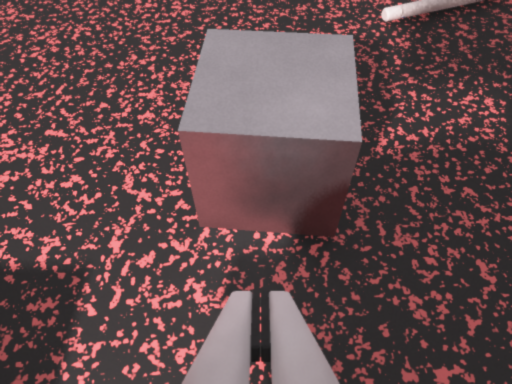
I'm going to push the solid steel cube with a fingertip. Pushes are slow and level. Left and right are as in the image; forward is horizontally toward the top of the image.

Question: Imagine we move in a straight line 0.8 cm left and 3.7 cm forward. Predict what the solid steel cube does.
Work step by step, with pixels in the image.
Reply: The push goes from (260, 296) to (236, 200).
In the image, it goes mostly up.
The center of mass is at (272, 135). Projected to the push's height, it's at (271, 165).
The push's line passes left of the center of mass.
Pushing up, left of the center of mass, turns it clockwise.
Answer: It slides, and turns clockwise by about 5° (seen from above).
